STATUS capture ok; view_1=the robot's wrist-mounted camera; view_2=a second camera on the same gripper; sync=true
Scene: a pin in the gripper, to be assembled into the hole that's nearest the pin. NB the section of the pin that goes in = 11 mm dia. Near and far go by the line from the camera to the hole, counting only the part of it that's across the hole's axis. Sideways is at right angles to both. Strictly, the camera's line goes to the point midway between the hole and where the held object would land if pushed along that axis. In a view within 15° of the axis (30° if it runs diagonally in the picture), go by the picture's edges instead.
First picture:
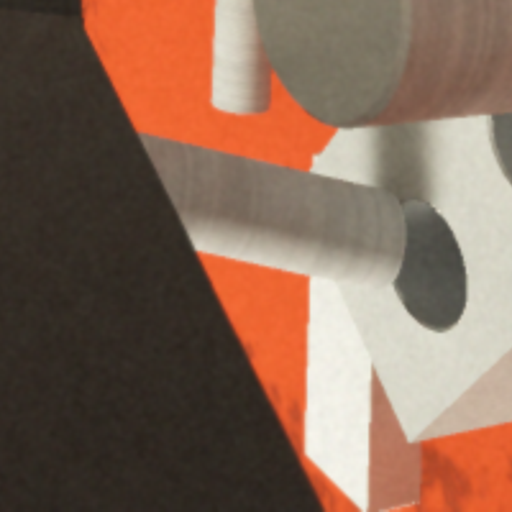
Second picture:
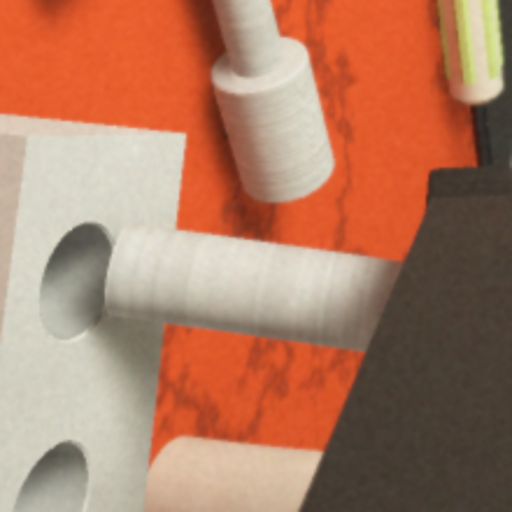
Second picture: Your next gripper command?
Tilt the pin's tail end 18 degrees toward the camera, pivoting on its tip. Move the pin 2 mm down in the image and 4 mm toward the camera. Then guide it straight in.
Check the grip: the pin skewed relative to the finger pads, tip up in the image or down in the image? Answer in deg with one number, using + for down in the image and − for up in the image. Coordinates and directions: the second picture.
-10
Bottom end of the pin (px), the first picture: [380, 239]
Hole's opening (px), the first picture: [423, 263]
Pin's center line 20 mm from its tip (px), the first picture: [219, 202]
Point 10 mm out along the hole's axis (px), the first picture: [349, 274]
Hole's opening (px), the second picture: [80, 281]
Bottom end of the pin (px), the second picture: [121, 268]
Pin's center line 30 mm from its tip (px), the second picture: [362, 303]
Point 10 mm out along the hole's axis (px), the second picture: [150, 293]
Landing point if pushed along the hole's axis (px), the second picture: [102, 265]
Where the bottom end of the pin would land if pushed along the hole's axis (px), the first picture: [401, 236]
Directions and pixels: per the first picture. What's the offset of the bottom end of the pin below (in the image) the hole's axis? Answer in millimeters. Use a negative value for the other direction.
-3
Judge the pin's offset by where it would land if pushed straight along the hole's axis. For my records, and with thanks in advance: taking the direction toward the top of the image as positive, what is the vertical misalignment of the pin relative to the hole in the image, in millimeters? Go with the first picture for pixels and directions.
+3 mm
